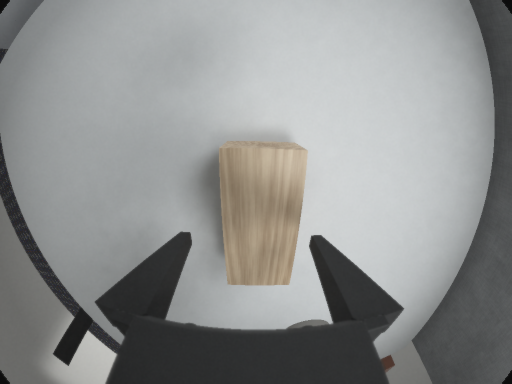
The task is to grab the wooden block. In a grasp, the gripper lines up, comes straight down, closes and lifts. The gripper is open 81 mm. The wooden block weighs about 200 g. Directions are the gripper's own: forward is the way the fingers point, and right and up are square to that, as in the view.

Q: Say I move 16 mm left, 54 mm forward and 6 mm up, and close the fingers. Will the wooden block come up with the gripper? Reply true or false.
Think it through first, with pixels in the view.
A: Open fingertips: (190, 197) and (279, 199)
Their height above the table: 11 mm
Way in: a finger hits the wooden block at (291, 212).
Answer: false

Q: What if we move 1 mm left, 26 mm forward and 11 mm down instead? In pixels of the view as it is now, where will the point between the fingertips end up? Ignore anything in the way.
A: (249, 232)

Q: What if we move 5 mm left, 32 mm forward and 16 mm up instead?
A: (245, 199)

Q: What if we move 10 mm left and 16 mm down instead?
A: (236, 257)

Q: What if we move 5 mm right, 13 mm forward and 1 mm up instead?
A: (257, 228)
